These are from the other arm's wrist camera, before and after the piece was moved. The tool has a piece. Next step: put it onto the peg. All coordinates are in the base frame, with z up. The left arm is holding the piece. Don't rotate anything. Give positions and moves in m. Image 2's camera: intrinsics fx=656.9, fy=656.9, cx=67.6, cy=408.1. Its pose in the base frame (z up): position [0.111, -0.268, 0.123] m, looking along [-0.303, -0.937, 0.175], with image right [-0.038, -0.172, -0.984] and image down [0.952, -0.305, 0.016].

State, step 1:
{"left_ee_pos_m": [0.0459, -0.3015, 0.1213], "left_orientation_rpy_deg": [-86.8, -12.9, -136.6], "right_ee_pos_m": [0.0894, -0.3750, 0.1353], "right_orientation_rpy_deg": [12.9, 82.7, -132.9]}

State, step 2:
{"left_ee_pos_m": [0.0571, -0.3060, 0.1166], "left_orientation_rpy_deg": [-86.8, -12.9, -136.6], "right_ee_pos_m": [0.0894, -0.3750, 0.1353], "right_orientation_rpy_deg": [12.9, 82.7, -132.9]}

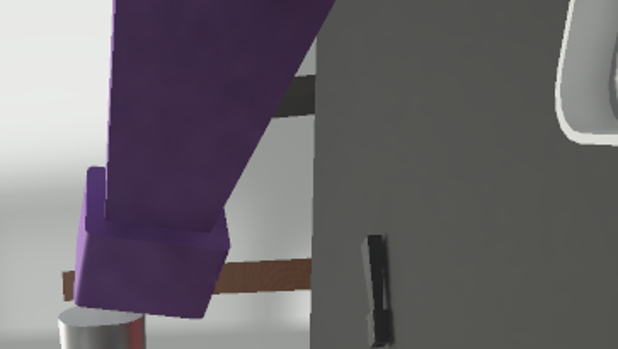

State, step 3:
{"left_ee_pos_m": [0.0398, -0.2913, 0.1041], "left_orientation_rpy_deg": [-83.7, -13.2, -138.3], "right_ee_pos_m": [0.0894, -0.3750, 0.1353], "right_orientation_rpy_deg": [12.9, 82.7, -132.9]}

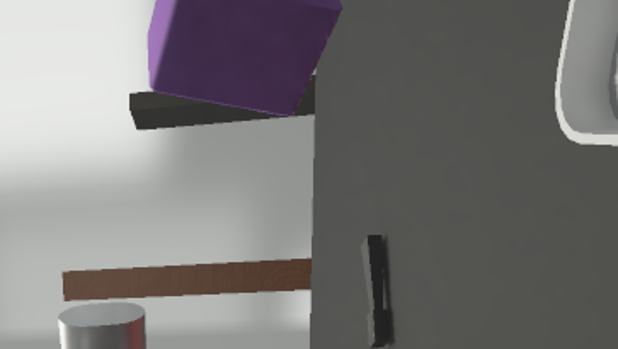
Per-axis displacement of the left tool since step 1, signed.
[-0.0061, 0.0102, -0.0172]
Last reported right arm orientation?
[12.9, 82.7, -132.9]
